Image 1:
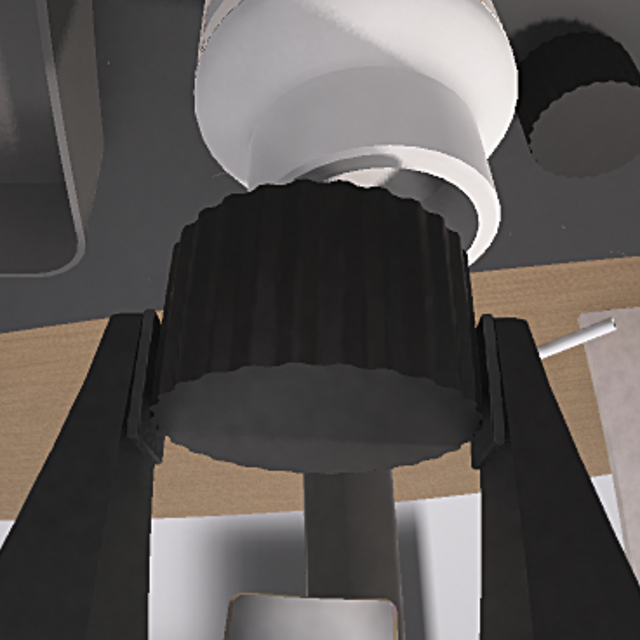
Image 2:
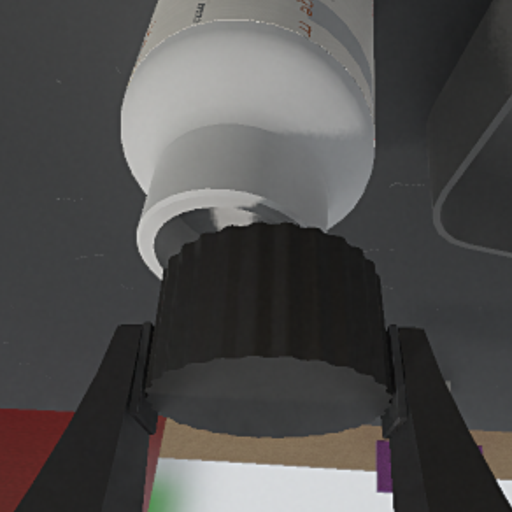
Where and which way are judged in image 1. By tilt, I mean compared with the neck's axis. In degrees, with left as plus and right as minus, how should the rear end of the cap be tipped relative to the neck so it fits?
-4°
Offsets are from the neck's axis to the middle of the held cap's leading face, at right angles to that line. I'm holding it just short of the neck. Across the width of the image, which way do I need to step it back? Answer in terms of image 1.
To the right.
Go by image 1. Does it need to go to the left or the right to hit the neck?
right
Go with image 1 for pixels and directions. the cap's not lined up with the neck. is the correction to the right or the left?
to the right
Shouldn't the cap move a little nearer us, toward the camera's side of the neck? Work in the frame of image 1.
No
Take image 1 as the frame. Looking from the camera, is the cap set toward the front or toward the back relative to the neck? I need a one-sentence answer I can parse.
It is set toward the front.
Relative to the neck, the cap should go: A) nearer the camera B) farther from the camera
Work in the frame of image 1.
B
